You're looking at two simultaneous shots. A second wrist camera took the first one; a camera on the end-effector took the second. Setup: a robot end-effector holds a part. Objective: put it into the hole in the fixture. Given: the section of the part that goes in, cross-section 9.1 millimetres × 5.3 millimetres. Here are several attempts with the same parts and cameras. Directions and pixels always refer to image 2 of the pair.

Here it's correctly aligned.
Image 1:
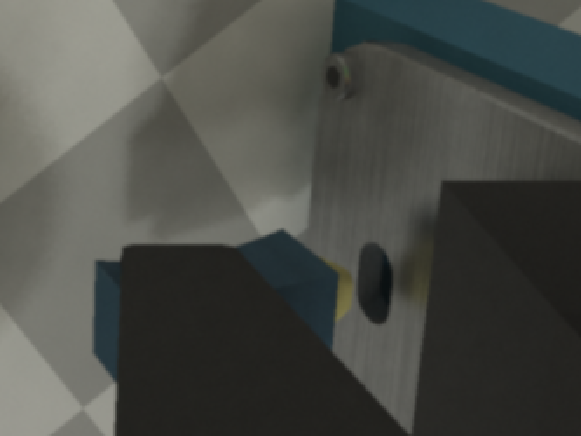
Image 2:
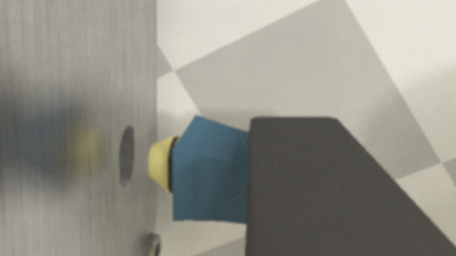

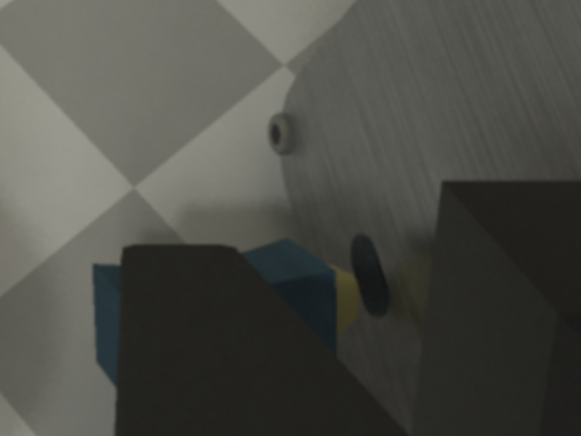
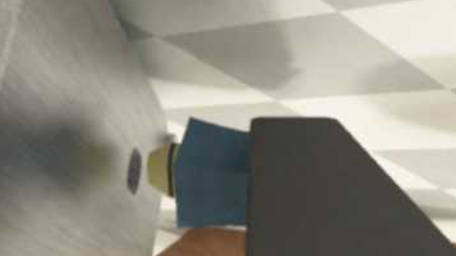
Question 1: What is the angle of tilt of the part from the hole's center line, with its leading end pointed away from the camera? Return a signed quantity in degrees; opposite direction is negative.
2
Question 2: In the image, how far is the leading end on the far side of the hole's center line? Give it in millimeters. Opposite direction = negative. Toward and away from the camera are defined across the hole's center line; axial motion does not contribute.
-2
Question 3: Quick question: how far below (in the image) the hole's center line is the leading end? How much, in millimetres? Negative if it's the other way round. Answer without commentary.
-1
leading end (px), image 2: (149, 167)
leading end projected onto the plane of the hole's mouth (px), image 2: (132, 165)

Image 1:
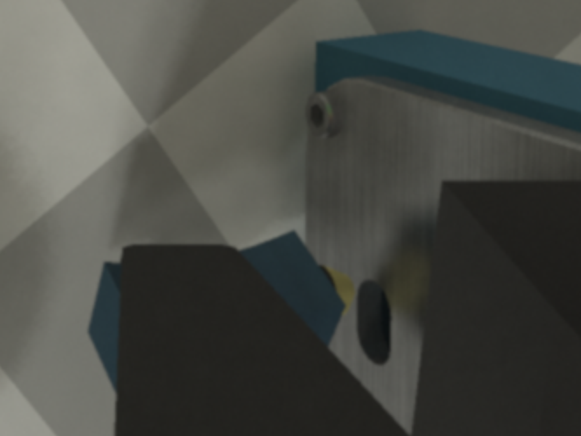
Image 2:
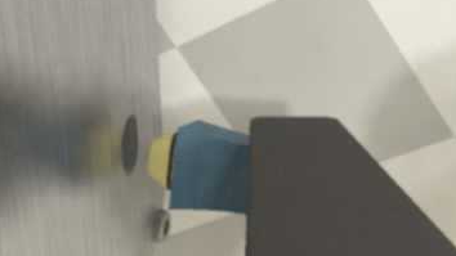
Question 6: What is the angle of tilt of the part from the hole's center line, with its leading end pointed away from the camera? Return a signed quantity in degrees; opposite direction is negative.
0
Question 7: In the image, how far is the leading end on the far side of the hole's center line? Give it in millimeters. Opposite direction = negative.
4
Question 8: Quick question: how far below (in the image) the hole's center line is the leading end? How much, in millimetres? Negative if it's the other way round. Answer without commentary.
1
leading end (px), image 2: (151, 156)
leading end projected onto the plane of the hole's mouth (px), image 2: (136, 154)
